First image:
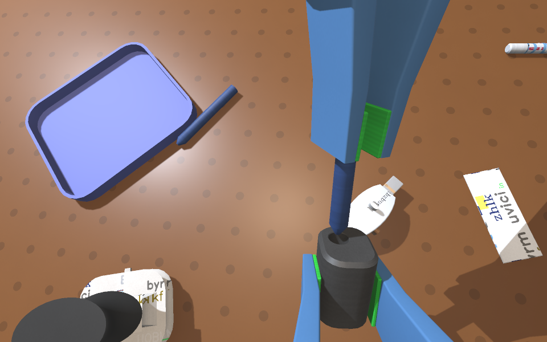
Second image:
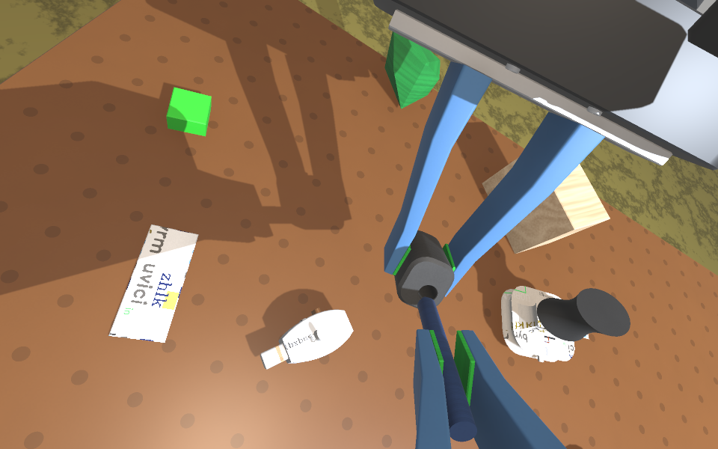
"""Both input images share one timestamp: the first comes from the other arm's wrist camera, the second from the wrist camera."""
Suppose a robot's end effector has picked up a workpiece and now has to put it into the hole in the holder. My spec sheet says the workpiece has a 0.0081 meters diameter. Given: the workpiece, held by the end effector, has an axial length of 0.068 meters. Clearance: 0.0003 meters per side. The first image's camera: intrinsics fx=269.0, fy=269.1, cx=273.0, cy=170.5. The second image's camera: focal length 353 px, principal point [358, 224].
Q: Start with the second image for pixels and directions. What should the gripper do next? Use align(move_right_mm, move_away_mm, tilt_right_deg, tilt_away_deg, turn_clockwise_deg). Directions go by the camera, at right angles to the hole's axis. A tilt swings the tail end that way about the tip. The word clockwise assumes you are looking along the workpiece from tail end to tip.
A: align(2.1, -2.3, 0, 0, 0)
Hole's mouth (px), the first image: [338, 237]
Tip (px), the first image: [337, 233]
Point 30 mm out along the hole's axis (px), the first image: [346, 173]
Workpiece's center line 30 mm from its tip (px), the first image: [344, 170]
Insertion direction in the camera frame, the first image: [-0.01, 0.93, 0.38]
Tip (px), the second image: [424, 299]
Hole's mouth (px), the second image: [427, 293]
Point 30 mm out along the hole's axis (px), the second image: [440, 335]
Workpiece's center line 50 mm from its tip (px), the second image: [448, 382]
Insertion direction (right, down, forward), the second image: [0.01, -0.36, 0.93]
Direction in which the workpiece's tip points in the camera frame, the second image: [0.01, -0.36, 0.93]
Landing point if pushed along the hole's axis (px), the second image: [424, 298]
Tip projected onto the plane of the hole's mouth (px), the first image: [337, 233]
